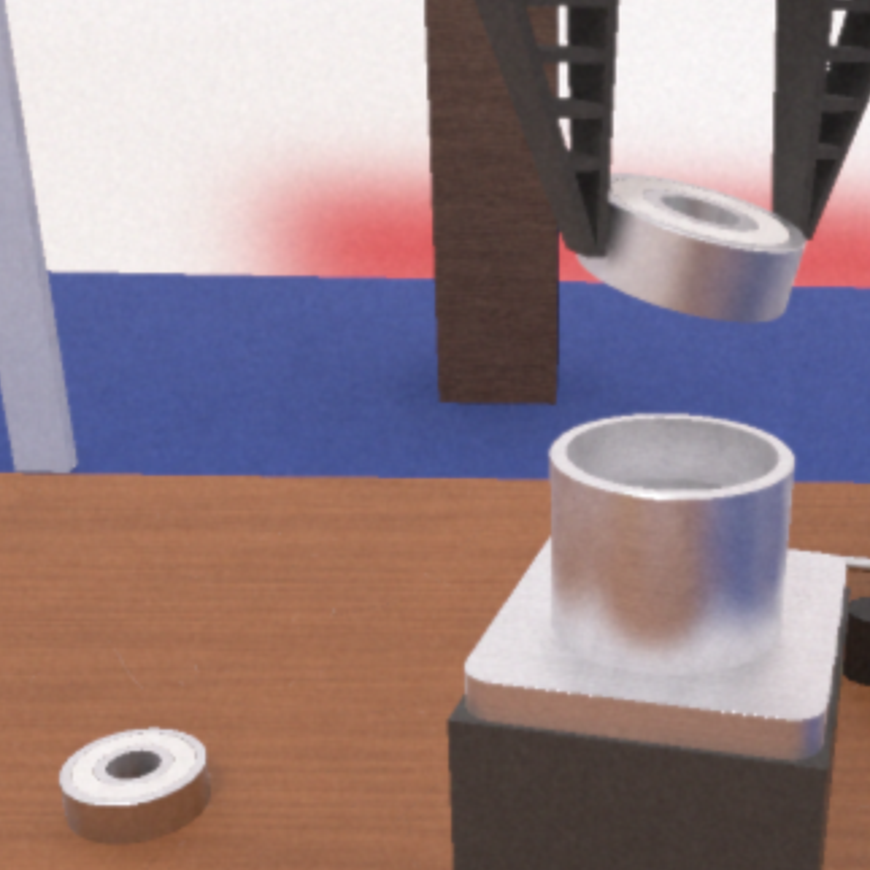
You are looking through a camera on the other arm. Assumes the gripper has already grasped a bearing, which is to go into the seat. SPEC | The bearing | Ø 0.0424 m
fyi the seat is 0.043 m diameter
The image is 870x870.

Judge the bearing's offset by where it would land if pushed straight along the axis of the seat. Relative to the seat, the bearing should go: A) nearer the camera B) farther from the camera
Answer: A

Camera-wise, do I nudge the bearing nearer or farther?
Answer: nearer

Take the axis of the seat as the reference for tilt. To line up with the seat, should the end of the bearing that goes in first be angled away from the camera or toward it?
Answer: toward

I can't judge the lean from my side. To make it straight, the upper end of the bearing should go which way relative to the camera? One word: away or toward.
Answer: away

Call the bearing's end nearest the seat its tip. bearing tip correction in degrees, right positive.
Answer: 13

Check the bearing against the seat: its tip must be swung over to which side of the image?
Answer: Right
